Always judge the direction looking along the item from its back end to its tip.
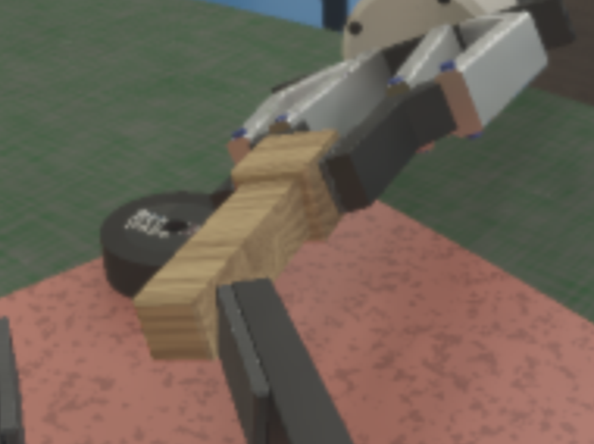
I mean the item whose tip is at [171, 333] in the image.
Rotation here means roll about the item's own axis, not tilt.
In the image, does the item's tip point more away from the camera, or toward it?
toward
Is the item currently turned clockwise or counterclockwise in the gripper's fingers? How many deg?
counterclockwise, 11°
